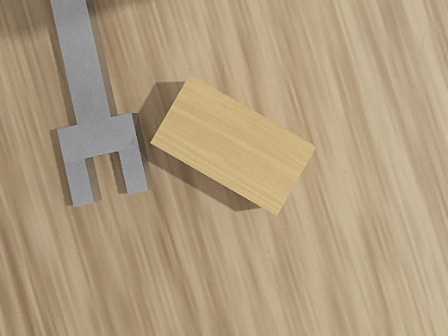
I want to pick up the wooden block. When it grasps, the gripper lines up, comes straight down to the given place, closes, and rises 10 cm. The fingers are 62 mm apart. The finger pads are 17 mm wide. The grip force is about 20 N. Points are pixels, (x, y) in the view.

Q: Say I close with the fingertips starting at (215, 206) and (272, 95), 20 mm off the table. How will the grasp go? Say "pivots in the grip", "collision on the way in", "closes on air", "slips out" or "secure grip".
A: secure grip
